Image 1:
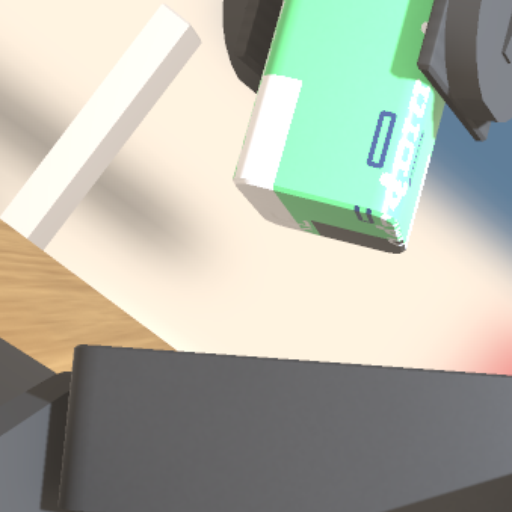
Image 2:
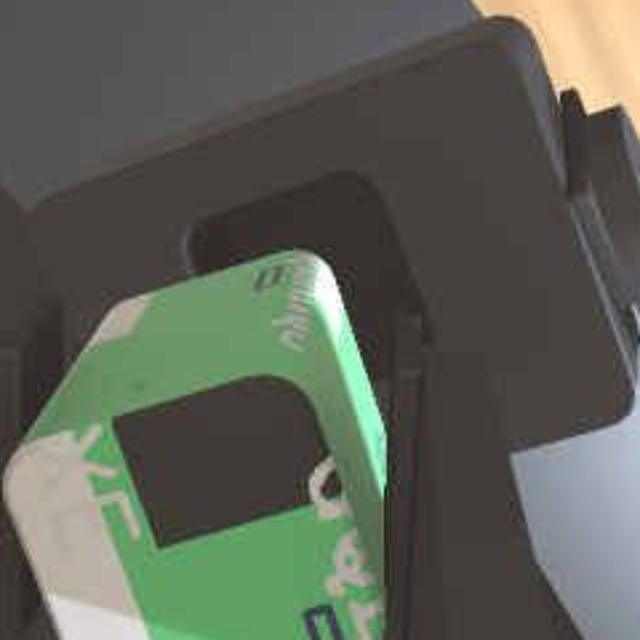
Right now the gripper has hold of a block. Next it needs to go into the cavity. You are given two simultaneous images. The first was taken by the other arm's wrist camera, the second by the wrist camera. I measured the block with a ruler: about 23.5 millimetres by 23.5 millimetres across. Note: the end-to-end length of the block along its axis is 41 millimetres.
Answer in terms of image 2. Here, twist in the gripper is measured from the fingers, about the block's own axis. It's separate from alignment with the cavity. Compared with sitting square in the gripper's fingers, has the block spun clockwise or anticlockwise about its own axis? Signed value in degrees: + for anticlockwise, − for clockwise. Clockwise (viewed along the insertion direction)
20

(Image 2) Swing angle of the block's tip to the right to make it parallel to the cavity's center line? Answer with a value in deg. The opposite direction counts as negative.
10

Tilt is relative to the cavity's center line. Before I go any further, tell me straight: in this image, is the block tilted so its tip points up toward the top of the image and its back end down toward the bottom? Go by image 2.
No

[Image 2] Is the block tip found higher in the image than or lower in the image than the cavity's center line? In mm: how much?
lower, 2.0 mm

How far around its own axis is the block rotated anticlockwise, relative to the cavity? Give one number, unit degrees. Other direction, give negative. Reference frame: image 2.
-3

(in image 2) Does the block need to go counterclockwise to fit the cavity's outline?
Yes

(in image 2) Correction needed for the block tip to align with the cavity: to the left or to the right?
right

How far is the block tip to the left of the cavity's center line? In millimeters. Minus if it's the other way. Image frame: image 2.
1.4
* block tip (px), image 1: (323, 221)
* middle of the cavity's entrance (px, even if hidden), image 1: (326, 373)
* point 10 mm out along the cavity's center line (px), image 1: (332, 304)
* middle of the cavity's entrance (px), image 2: (307, 295)
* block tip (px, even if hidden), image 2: (245, 385)
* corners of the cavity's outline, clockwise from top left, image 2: (169, 229), (368, 160), (446, 362), (251, 421)
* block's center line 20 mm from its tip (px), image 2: (224, 457)
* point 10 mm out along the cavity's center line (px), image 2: (286, 325)
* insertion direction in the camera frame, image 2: [0.18, -0.30, 0.94]
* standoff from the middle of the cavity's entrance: 21.9 mm
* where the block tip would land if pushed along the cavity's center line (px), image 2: (294, 312)
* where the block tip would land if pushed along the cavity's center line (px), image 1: (311, 371)
